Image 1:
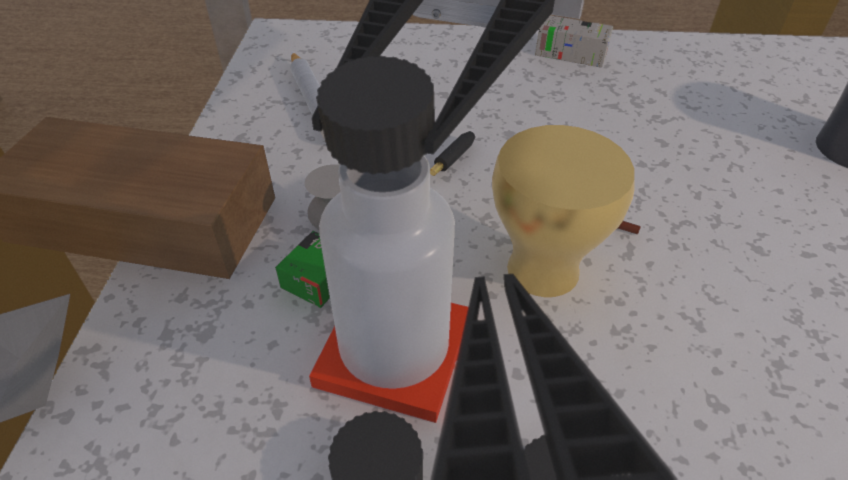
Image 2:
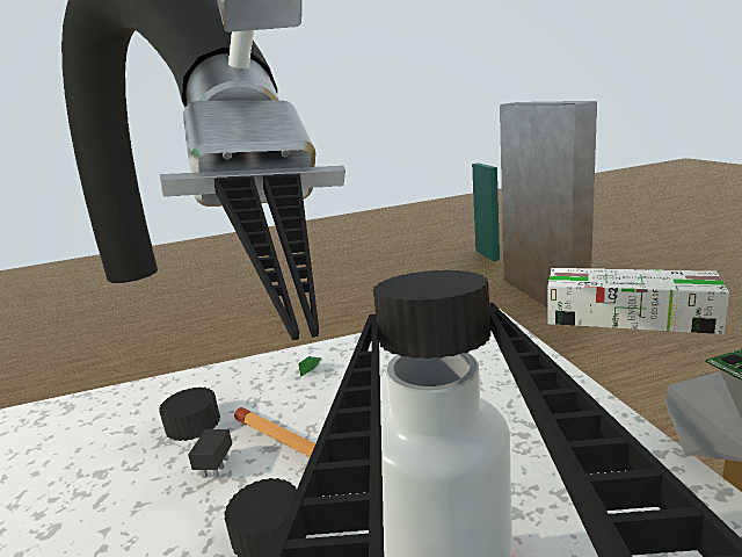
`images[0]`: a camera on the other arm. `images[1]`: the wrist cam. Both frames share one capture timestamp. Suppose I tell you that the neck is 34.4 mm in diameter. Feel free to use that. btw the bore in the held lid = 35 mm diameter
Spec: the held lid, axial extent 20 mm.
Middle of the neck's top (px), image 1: (384, 167)
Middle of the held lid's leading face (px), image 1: (380, 134)
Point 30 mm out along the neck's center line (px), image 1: (380, 98)
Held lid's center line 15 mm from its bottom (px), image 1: (376, 101)
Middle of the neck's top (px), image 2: (431, 365)
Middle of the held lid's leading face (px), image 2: (434, 336)
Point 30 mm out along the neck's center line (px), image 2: (425, 290)
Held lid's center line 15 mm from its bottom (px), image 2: (430, 296)
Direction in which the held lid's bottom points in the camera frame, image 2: [0.11, 0.97, 0.23]
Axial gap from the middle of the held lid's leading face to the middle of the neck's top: 12.9 mm
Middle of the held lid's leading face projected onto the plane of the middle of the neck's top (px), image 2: (436, 368)
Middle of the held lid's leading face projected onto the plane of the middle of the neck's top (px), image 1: (382, 163)

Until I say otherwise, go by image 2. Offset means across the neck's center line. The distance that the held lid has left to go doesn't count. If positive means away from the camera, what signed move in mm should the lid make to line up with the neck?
+2.1 mm

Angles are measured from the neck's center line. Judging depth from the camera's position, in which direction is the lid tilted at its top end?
Away from the camera's position

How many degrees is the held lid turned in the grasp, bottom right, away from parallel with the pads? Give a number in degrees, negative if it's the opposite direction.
0

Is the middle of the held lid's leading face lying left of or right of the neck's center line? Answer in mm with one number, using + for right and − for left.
1.8

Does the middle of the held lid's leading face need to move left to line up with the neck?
Yes

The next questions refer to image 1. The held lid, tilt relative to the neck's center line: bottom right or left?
Right

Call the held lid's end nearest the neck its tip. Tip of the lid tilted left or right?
Right

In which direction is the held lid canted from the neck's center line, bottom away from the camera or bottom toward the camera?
Away

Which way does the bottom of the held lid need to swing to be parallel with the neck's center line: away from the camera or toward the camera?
Toward
